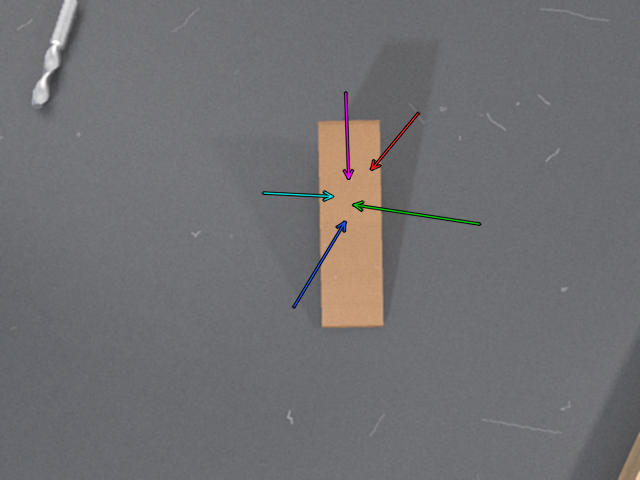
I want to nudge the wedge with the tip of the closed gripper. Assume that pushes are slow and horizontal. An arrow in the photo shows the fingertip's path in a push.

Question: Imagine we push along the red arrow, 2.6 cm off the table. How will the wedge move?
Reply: It slides, and turns counterclockwise by about 10° (seen from above).
